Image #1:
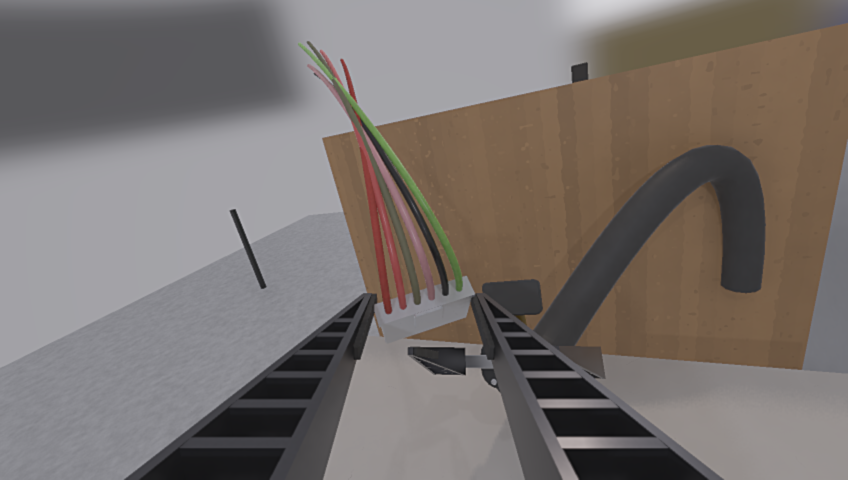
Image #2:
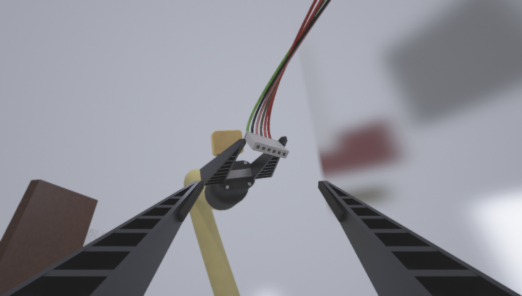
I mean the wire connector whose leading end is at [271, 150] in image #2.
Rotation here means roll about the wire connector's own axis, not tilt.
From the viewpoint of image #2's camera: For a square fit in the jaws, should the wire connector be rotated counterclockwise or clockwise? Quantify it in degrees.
19° counterclockwise
